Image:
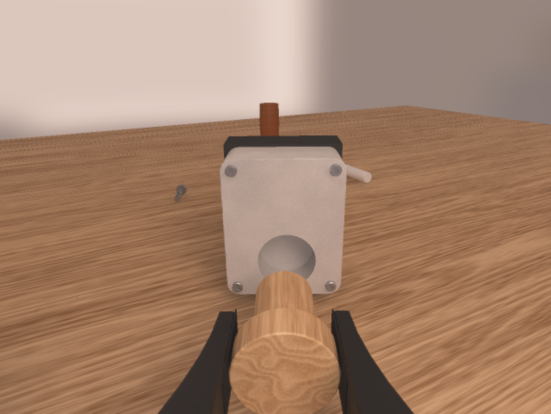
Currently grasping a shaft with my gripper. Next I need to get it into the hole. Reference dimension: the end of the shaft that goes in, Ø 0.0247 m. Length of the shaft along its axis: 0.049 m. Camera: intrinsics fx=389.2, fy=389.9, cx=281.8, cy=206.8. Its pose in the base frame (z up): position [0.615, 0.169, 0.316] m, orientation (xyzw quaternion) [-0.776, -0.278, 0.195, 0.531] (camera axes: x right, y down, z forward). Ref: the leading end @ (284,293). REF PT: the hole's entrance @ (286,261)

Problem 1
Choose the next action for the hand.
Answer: It's lined up and straight, so push it straight in.
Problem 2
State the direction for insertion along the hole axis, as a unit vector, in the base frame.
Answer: [-0.64, 0.77, 0.00]
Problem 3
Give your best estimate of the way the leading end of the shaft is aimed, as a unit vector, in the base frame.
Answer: [-0.64, 0.77, 0.00]
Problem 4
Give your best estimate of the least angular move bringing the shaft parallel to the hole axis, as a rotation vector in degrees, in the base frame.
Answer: [0, 0, 0]
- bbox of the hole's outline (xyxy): [257, 235, 315, 286]
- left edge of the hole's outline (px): (257,261)
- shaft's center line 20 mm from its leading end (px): (284,321)
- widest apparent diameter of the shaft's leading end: 46 px
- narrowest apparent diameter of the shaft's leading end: 40 px
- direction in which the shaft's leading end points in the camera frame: [0.00, -0.36, 0.93]
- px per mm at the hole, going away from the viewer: 1.7
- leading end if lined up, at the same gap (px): (287,294)
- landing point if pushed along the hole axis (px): (283,260)
